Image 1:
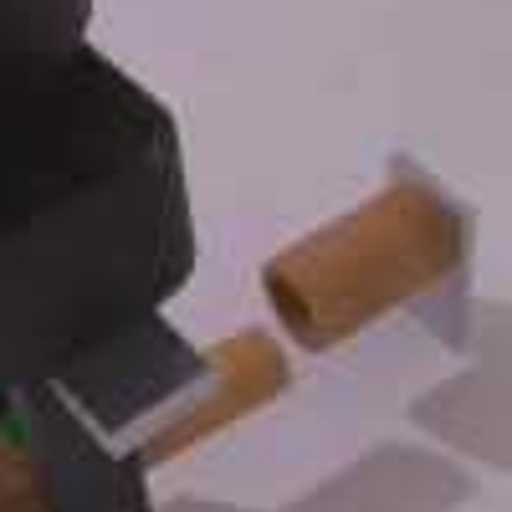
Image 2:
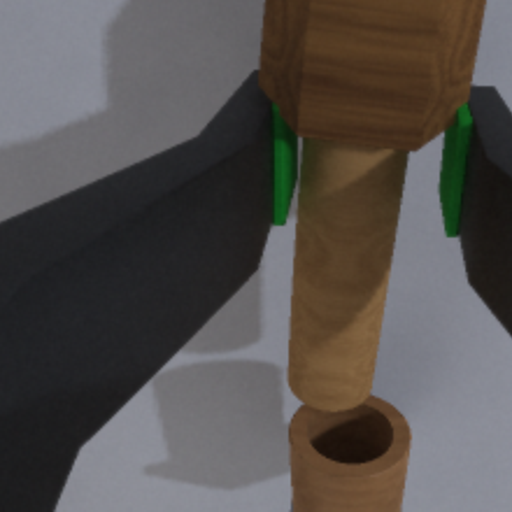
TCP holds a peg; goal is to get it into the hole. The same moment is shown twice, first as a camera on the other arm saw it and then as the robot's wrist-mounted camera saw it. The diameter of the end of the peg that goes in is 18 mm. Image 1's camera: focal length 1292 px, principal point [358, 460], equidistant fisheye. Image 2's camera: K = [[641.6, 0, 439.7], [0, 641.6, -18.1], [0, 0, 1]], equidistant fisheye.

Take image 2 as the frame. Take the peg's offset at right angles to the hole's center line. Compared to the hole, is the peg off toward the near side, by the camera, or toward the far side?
Toward the far side, 6.0 mm.

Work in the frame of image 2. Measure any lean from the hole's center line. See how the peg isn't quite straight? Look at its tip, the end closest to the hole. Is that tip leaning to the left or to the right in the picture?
Left

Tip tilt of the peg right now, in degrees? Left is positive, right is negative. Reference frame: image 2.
+2.6°

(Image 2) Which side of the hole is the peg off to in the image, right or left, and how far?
Left, 4.7 mm
